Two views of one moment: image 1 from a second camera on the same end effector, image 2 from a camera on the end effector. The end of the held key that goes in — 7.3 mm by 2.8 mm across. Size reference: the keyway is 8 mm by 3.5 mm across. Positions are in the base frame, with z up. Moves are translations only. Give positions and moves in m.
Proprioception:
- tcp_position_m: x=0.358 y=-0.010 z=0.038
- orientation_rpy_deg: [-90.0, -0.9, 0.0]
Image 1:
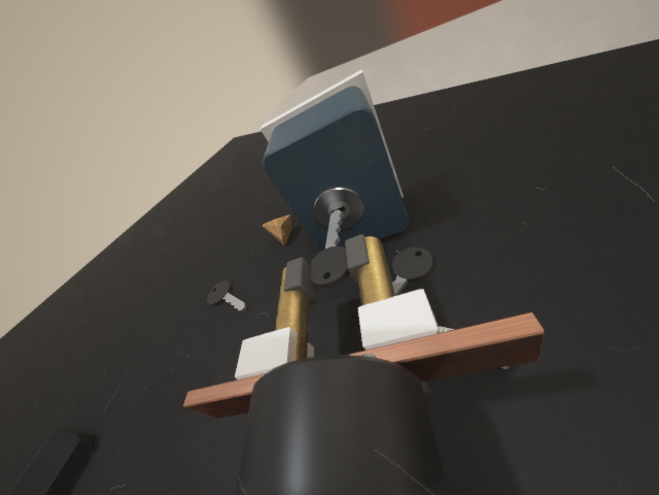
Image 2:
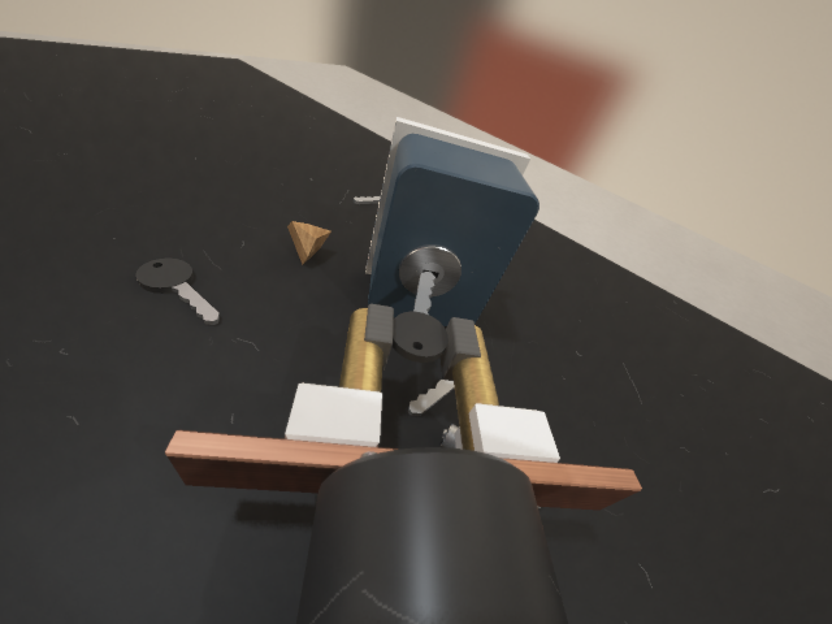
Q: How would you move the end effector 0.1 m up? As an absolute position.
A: x=0.358 y=-0.010 z=0.138
